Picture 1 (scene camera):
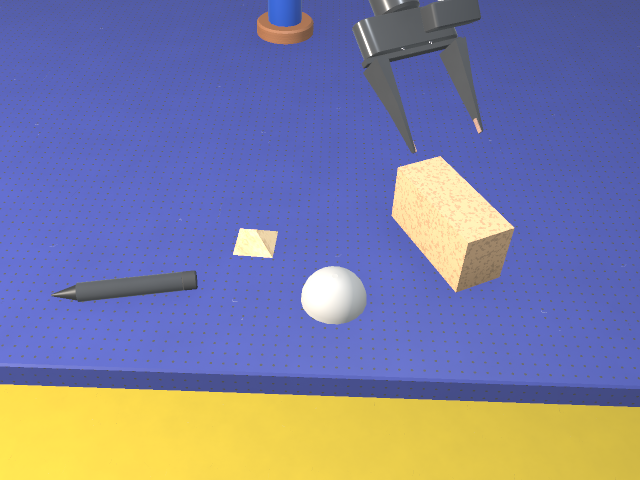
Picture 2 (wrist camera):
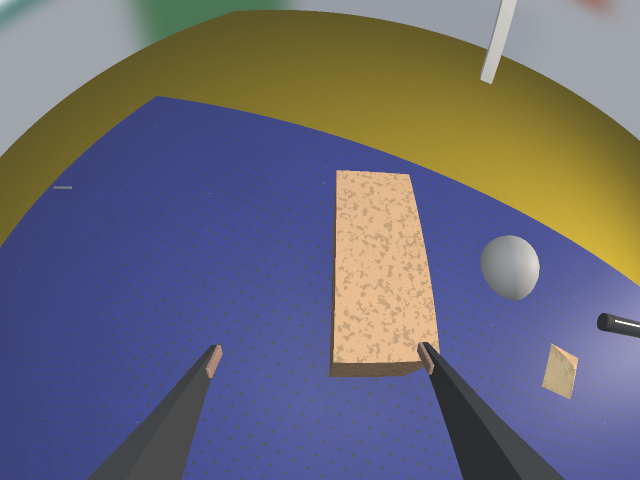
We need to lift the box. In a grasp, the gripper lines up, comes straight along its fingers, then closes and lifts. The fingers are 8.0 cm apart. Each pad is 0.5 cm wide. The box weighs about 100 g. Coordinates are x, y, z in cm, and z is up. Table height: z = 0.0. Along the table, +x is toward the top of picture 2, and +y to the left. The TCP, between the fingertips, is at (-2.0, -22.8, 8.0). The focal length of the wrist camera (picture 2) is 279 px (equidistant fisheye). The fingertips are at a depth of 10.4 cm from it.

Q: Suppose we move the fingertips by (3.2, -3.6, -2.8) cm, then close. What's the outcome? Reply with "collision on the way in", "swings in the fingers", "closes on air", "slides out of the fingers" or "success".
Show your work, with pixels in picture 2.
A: Open fingertips: (313, 304) and (453, 297)
Their height above the table: 5.2 cm
Way in: clear.
The fingers overlap it by 2.1 cm from their tips.
Width at the pads: 5.0 cm
Once gripped, the pads press on it head-on.
Weight: about 100 g
Center of mass: (372, 274)
The pads can hold that.
Answer: success
